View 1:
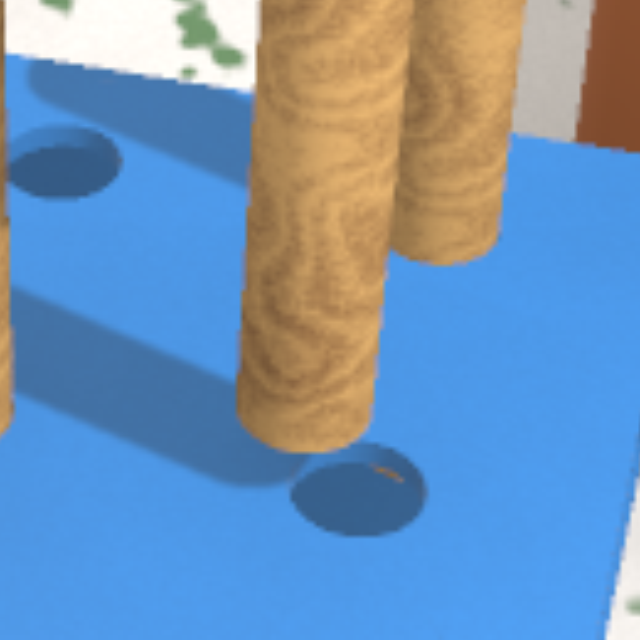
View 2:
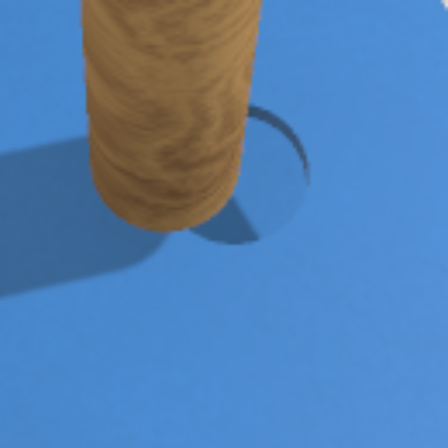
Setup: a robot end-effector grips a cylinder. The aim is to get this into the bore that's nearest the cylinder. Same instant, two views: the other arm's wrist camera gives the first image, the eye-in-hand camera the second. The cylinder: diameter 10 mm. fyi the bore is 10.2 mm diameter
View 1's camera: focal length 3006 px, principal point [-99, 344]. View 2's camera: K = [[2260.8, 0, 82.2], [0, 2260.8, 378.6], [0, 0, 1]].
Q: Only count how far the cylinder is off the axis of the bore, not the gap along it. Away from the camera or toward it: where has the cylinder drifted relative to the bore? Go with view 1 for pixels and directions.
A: Away from it

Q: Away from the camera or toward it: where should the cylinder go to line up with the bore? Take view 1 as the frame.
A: Toward it

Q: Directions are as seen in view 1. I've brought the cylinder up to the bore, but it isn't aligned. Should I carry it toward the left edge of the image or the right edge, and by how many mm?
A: The right edge, 4.4 mm

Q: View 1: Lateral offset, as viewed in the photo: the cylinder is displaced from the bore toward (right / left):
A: Left
